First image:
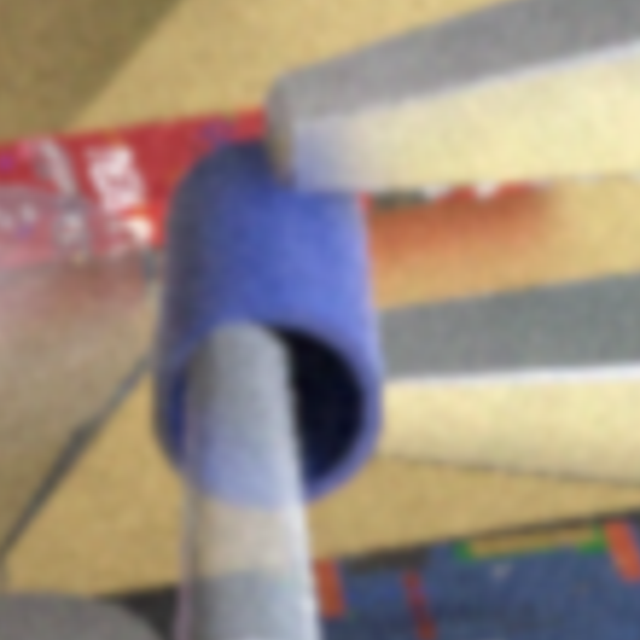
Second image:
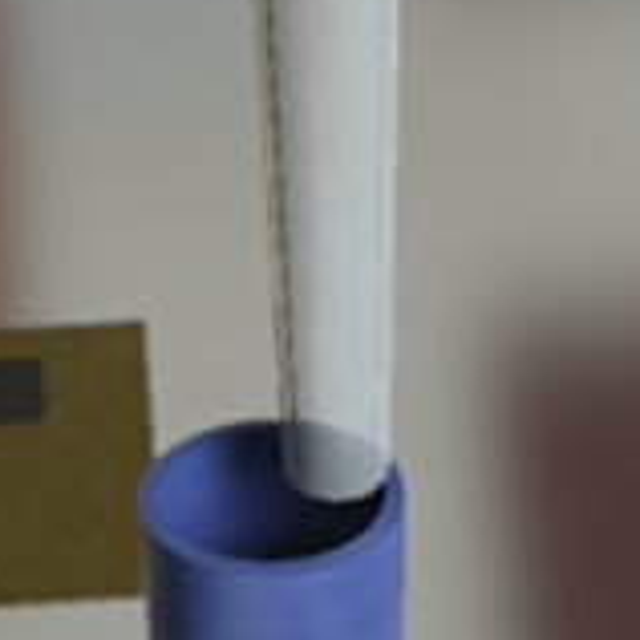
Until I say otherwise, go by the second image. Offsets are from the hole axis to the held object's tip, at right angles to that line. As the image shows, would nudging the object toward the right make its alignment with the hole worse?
Yes
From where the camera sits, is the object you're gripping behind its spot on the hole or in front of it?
Behind
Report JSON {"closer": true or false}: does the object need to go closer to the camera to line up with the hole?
{"closer": true}
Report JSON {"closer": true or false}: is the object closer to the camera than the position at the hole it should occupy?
{"closer": false}
